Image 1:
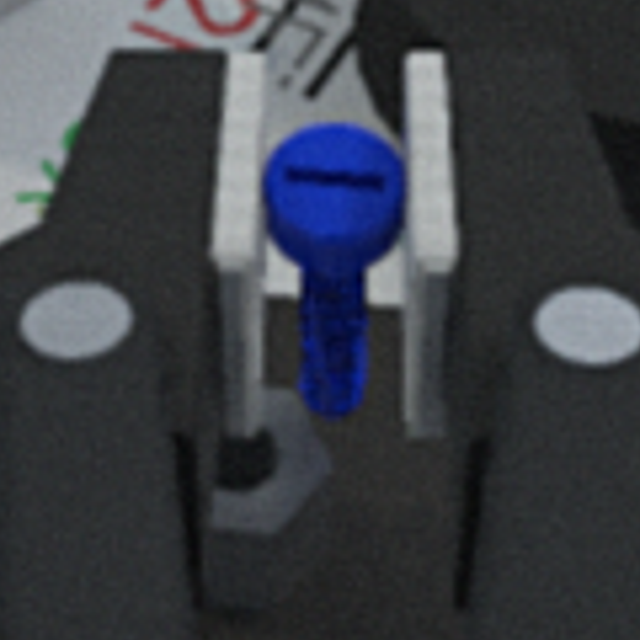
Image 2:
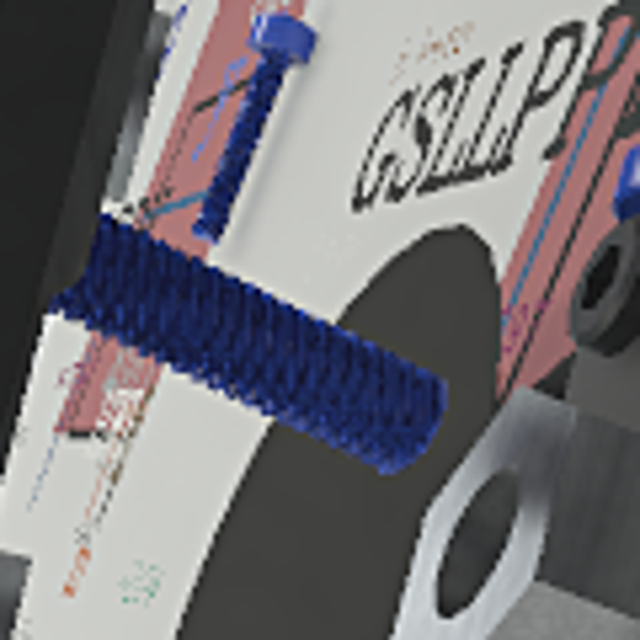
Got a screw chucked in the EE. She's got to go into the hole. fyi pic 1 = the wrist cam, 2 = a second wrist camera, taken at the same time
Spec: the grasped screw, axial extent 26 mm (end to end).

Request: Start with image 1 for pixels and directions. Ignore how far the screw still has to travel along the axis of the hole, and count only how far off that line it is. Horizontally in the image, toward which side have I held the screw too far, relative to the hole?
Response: The right.
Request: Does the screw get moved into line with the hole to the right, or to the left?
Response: left
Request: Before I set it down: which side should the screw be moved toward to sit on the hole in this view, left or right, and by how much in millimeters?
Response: Left, 6.0 millimeters
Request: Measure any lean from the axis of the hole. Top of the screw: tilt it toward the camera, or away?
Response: Away
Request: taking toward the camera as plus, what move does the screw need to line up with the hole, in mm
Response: +3.7 mm
